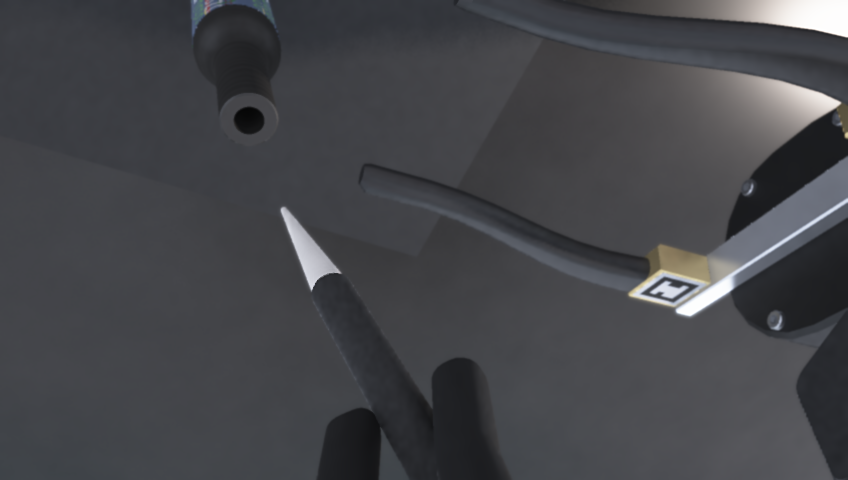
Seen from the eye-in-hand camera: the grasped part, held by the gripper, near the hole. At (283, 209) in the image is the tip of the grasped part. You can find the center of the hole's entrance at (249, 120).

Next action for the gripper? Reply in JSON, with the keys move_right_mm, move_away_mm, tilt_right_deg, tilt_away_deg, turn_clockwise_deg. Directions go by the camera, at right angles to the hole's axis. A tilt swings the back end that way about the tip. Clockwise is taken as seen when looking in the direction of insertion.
{"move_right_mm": -3.7, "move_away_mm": -5.3, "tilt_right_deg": -10, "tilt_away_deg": 3, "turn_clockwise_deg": 0}
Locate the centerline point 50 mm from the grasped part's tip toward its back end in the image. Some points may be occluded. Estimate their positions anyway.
(374, 364)
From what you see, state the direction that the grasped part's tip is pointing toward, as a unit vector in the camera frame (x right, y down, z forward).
[-0.41, -0.48, 0.78]
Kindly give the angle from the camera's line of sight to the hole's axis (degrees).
25.4°
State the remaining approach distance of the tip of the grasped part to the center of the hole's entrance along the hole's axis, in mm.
30.5 mm
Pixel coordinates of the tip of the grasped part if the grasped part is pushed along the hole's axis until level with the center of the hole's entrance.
(269, 139)
